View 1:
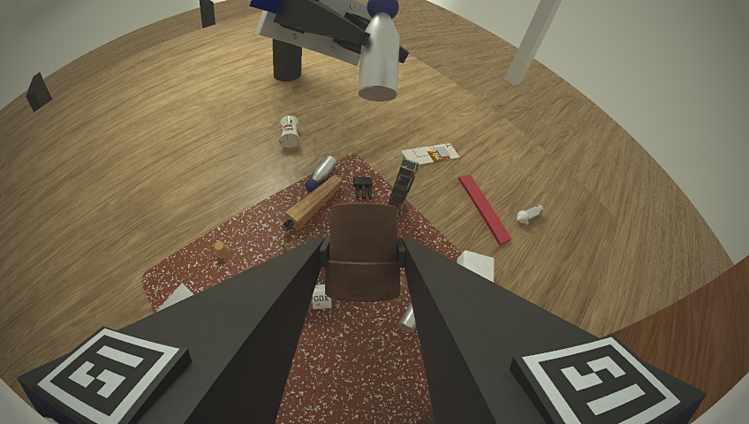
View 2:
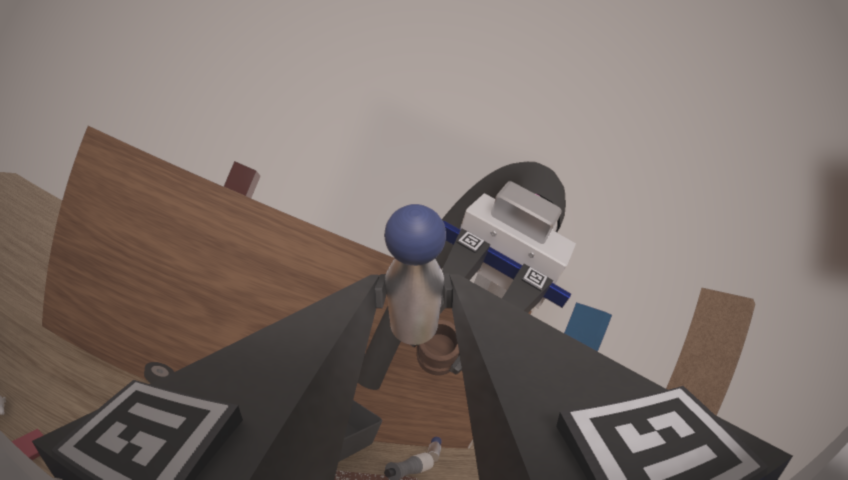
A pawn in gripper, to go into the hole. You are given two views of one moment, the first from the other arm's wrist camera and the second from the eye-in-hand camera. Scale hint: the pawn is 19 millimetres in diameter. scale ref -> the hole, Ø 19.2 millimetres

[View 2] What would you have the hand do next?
Tilt the pawn's tail end 6° toward the viewer, pivoting on its leading end. Move the pawn 13.1 mm to the right and 12.5 mm away from the viewer. Then slide it straight in.
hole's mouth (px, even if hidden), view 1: (363, 207)
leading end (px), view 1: (377, 94)
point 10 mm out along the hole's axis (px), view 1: (364, 180)
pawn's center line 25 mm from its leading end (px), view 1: (380, 50)
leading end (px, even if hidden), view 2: (414, 323)
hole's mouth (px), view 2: (440, 339)
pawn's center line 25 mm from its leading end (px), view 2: (414, 290)
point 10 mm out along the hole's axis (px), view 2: (441, 333)
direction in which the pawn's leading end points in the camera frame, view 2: [-0.03, 0.65, 0.76]
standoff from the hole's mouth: 55.3 mm
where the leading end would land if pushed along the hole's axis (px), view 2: (415, 359)
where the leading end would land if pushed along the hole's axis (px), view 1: (376, 211)
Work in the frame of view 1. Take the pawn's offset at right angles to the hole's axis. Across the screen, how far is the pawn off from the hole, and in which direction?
5.0 mm to the right
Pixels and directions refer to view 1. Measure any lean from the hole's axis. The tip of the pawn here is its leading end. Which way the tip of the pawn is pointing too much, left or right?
It points too much to the left.
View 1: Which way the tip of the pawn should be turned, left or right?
It should be turned to the right.
